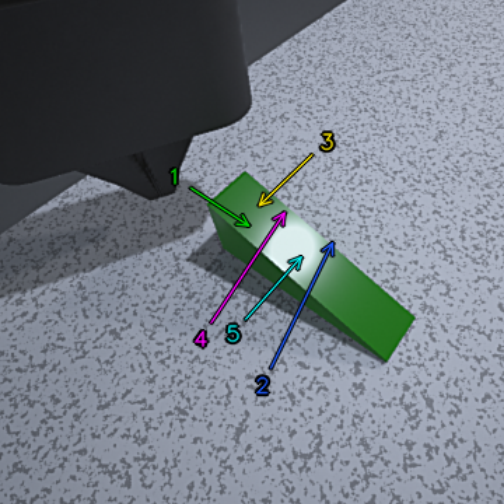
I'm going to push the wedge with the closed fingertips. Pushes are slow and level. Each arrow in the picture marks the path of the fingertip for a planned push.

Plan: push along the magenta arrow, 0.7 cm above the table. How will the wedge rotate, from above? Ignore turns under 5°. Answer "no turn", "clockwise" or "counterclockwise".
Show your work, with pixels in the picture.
The push goes from (211, 322) to (284, 213).
In the picture, it goes mostly up.
The center of mass is at (288, 253). Projected to the push's height, it's at (289, 259).
The push's line passes left of the center of mass.
Pushing up, left of the center of mass, turns it clockwise.
Answer: clockwise
